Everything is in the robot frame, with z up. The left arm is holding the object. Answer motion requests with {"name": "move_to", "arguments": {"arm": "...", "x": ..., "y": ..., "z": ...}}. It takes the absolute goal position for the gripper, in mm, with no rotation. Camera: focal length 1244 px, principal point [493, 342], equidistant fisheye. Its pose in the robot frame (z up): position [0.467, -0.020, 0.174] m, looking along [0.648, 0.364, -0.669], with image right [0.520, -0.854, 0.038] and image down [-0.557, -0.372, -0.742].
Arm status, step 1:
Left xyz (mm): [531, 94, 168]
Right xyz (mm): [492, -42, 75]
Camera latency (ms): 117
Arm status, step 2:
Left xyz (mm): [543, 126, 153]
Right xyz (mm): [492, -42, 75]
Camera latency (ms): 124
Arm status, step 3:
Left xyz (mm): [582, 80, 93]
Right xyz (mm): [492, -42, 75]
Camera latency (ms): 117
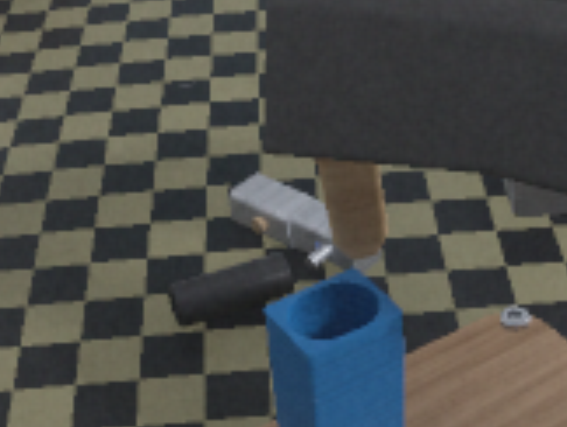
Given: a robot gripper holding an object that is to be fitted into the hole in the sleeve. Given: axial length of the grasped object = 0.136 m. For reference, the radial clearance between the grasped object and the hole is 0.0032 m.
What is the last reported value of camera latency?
117 ms
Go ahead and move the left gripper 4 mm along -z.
{"name": "move_to", "arguments": {"arm": "left", "x": 582, "y": 80, "z": 89}}
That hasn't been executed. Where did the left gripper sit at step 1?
[531, 94, 168]
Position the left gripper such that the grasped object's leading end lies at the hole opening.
{"name": "move_to", "arguments": {"arm": "left", "x": 572, "y": 79, "z": 88}}
